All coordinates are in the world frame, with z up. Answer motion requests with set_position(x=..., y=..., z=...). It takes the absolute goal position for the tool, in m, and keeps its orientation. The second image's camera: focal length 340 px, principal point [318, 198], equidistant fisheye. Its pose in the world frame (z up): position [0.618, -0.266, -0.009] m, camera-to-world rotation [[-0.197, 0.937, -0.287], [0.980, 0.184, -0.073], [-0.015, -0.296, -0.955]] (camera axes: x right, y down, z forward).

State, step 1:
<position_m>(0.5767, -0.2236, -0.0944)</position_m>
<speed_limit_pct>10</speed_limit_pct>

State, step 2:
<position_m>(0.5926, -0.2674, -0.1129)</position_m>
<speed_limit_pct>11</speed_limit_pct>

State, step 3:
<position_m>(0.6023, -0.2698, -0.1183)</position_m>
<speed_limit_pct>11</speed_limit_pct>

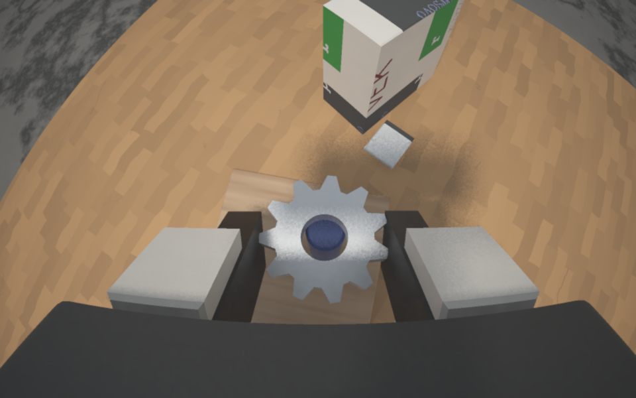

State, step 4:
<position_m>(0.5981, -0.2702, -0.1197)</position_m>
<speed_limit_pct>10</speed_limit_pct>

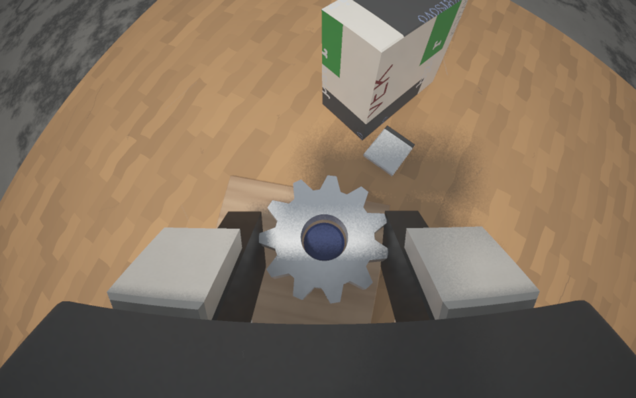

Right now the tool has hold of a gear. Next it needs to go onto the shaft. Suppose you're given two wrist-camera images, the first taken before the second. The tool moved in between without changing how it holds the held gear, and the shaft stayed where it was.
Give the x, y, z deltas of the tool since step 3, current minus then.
(-0.0042, -0.0004, -0.0014)

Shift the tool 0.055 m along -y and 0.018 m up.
set_position(x=0.5981, y=-0.3252, z=-0.1017)

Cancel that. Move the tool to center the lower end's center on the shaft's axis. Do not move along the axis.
set_position(x=0.5980, y=-0.2703, z=-0.1197)
